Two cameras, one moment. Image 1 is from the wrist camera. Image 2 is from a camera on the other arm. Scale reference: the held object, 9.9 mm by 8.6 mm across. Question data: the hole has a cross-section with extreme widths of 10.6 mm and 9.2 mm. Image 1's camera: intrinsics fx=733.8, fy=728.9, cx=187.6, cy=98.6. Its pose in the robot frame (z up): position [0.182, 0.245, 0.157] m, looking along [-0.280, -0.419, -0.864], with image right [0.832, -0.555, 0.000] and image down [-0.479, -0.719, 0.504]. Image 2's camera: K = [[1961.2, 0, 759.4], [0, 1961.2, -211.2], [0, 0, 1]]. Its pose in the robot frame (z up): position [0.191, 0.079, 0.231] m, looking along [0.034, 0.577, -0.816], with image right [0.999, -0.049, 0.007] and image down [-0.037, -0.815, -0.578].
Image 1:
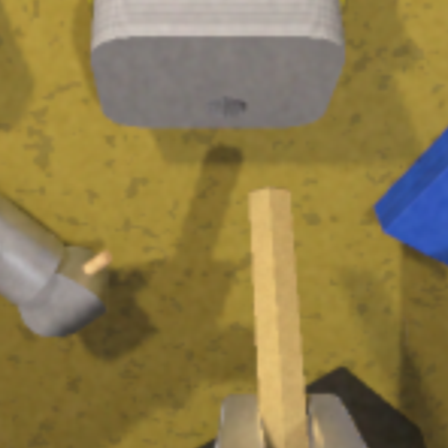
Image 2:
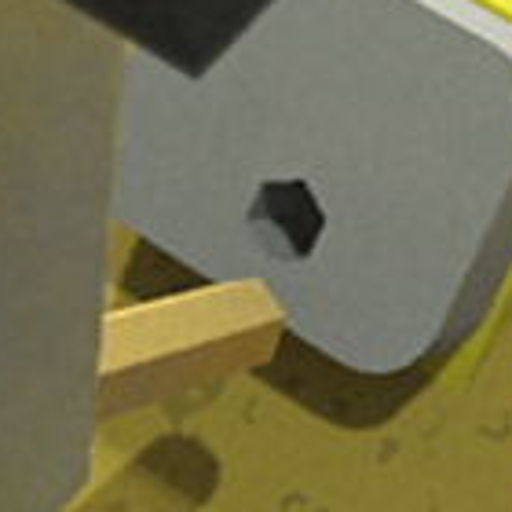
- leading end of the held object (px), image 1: (269, 192)
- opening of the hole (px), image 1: (225, 107)
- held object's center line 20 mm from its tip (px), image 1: (275, 285)
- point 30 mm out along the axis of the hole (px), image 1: (229, 239)
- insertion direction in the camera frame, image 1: [0.00, -0.89, 0.46]
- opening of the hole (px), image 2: (284, 221)
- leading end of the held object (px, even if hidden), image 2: (246, 322)
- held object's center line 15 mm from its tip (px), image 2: (166, 346)
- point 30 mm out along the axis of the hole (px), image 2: (134, 250)
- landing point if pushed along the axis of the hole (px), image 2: (330, 298)
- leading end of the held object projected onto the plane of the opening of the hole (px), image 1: (265, 117)
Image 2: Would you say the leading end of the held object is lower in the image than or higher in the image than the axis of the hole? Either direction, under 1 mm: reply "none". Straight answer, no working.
lower
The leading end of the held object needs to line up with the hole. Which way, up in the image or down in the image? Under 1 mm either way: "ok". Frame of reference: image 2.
up
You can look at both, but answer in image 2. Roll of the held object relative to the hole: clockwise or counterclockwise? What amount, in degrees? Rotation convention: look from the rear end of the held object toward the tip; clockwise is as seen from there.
7.4° counterclockwise
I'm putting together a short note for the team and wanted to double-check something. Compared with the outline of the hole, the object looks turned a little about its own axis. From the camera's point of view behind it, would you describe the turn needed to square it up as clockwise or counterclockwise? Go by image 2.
Clockwise
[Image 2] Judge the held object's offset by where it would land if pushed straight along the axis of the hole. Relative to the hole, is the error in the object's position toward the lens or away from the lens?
Toward the lens
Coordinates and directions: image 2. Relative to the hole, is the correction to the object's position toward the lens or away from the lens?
Away from the lens
